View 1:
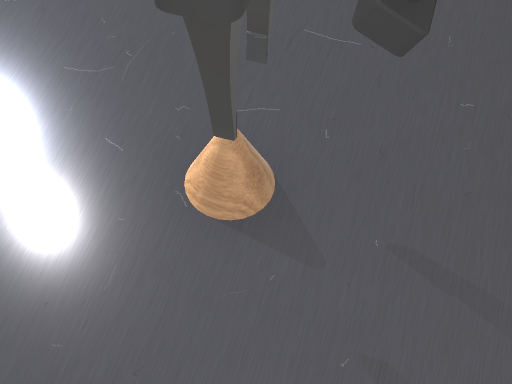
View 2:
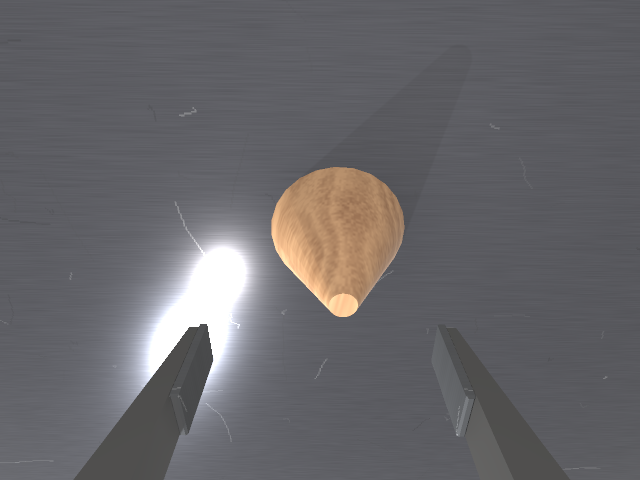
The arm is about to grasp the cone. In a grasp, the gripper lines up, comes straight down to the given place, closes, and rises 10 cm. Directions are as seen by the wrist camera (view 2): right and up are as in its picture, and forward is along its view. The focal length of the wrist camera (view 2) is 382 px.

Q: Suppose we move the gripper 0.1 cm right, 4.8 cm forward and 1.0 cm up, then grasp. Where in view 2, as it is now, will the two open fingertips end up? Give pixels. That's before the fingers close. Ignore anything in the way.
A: (247, 285) and (401, 285)

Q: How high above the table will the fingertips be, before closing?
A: 3.6 cm

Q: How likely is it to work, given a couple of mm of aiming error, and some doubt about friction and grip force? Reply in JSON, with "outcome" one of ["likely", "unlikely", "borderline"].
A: {"outcome": "borderline"}
